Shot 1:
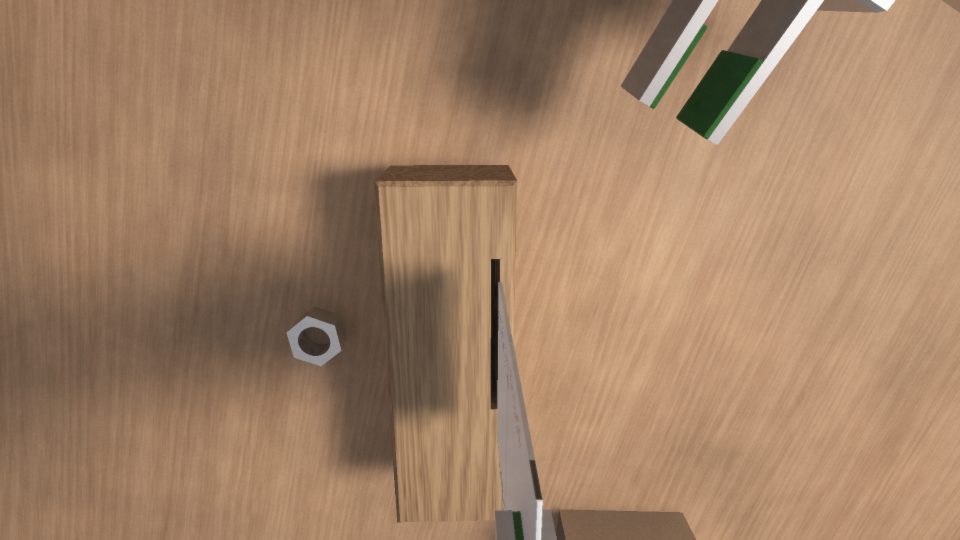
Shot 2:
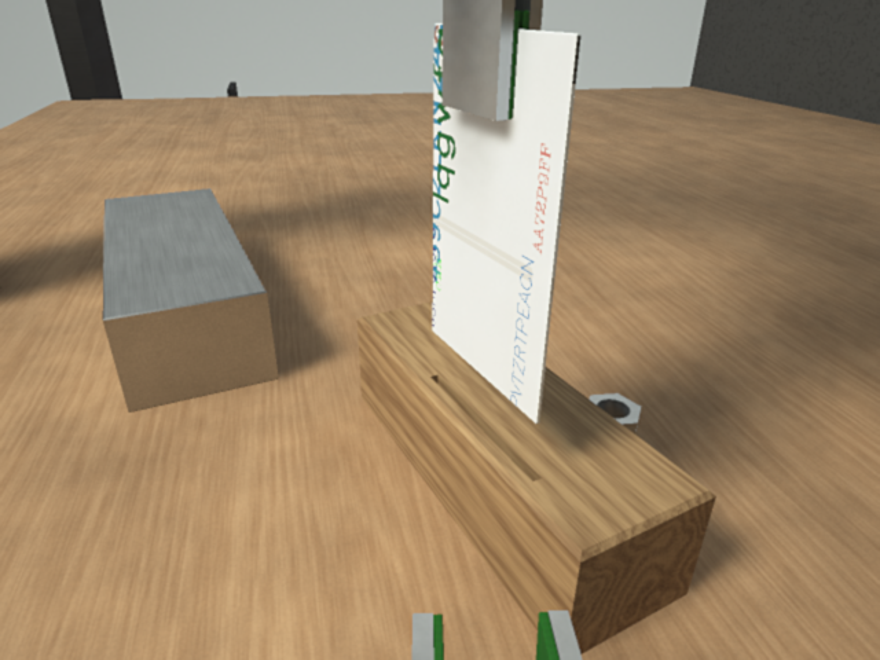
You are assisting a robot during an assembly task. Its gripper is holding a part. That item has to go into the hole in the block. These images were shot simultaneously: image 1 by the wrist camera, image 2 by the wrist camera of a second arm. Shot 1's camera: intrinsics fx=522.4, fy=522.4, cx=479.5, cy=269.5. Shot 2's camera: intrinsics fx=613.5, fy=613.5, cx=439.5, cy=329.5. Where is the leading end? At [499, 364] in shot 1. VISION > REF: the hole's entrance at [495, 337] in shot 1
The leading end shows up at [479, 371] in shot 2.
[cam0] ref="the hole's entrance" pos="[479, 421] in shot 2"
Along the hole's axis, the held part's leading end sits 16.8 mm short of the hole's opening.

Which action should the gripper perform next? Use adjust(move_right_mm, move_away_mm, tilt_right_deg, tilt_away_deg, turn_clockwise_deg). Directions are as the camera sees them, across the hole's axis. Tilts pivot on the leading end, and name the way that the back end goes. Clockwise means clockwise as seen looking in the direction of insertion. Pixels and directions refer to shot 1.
adjust(-0.4, -0.7, 0, 0, 0)
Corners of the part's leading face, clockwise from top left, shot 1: [498, 286], [501, 286], [499, 434], [497, 434]
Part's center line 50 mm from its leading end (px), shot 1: [513, 478]
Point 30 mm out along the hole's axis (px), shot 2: [484, 330]
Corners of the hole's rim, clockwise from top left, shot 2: [430, 376], [438, 374], [542, 478], [532, 481]
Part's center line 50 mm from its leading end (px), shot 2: [488, 194]
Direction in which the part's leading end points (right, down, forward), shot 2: [-0.01, 0.88, 0.47]
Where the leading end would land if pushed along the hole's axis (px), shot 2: [477, 420]
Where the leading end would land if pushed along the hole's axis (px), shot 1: [496, 339]

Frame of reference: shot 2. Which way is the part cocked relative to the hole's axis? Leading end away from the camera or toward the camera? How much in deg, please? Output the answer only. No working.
Away, 0.1°

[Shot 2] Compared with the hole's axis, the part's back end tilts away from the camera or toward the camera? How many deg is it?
Toward, 0.1°

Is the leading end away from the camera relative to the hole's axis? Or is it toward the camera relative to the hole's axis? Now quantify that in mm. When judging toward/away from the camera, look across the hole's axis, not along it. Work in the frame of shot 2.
Away, 0.3 mm

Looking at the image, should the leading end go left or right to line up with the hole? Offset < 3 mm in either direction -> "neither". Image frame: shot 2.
neither

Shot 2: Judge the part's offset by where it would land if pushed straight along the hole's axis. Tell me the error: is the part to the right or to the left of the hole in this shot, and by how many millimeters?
To the left, 0.7 millimeters
